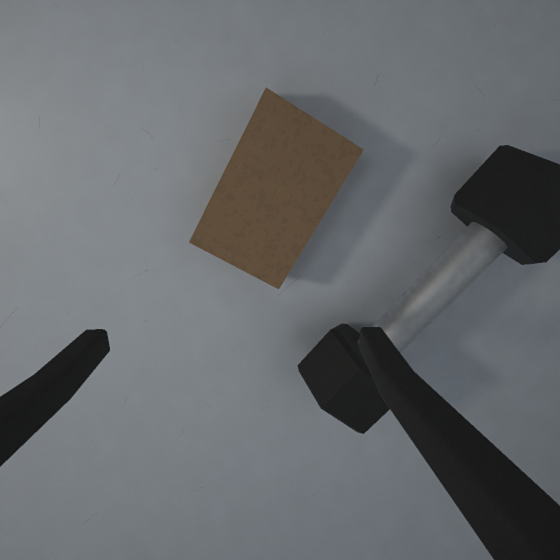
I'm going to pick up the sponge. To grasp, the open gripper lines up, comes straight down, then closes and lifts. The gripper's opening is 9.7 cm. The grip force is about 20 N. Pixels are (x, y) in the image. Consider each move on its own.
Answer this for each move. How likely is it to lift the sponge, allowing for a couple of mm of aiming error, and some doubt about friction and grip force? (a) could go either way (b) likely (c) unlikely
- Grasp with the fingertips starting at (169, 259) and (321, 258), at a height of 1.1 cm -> c
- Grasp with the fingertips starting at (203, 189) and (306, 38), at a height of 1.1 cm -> c
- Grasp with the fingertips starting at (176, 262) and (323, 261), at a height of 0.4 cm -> c
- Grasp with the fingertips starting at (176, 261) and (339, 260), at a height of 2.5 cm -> c
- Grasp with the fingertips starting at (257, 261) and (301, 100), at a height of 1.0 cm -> c
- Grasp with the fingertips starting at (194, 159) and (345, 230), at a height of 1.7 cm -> b
